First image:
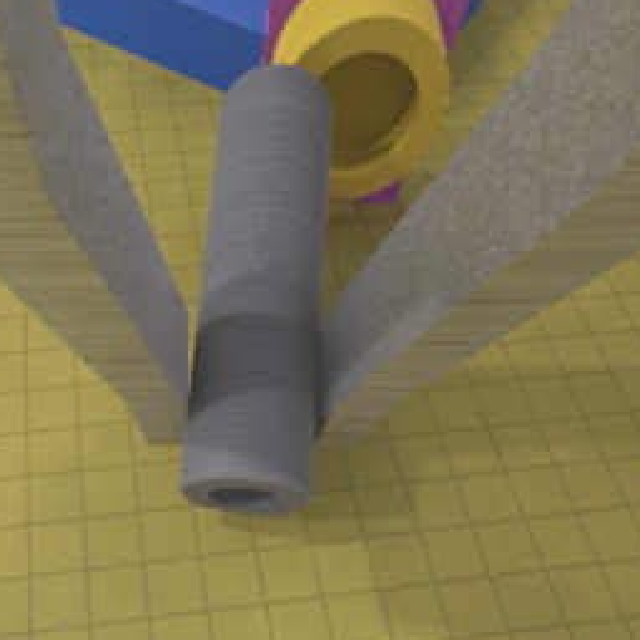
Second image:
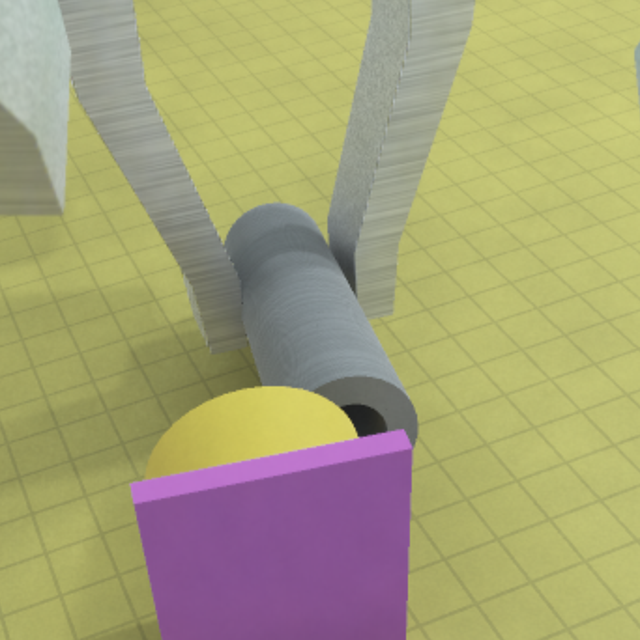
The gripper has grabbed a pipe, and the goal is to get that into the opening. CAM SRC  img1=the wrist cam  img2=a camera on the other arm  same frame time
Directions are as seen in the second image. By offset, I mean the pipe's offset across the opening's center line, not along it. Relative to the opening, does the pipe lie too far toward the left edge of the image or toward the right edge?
It lies too far toward the right edge.
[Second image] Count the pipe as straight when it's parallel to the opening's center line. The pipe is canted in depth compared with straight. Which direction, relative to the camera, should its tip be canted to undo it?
Away from the camera
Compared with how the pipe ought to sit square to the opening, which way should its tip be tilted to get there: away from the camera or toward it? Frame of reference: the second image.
Away from the camera
